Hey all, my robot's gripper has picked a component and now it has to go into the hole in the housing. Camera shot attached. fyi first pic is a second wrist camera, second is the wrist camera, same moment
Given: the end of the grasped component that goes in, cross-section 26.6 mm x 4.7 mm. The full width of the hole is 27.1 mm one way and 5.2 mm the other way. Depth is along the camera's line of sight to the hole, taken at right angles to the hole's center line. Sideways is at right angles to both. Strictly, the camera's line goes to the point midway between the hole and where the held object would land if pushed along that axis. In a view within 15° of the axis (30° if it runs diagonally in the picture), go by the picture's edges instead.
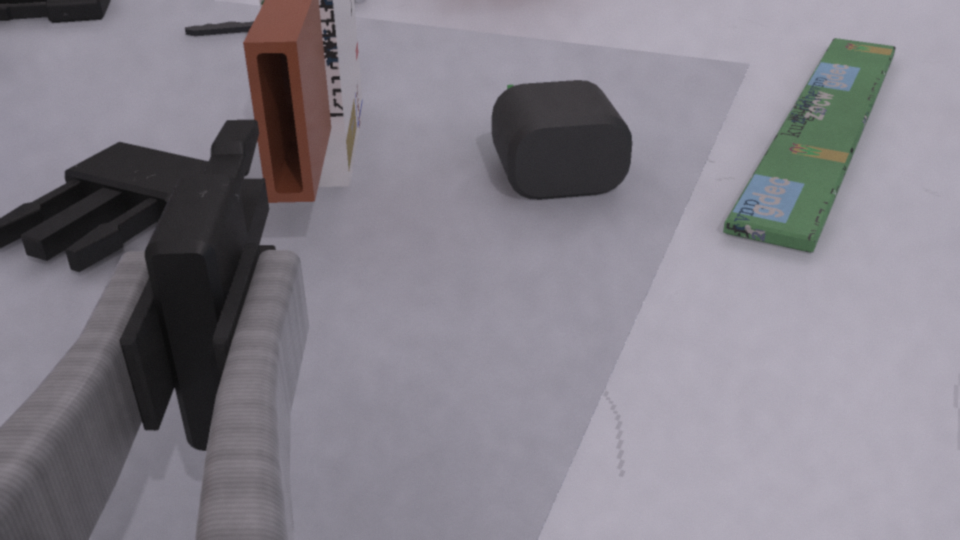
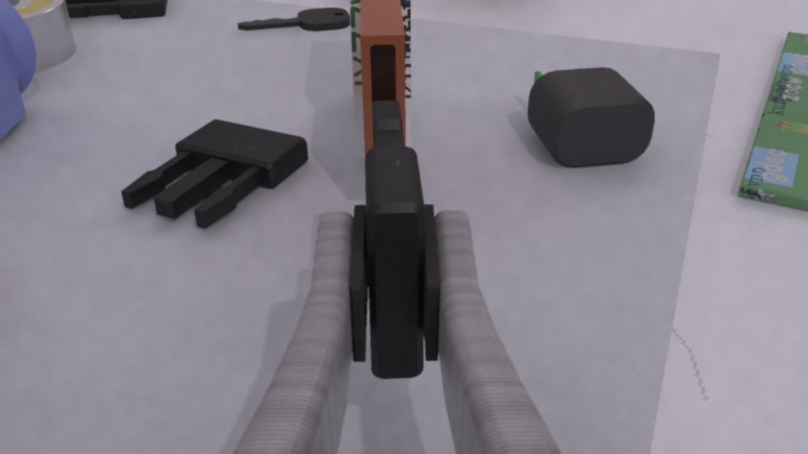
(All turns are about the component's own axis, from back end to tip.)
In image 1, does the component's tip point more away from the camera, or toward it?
Away
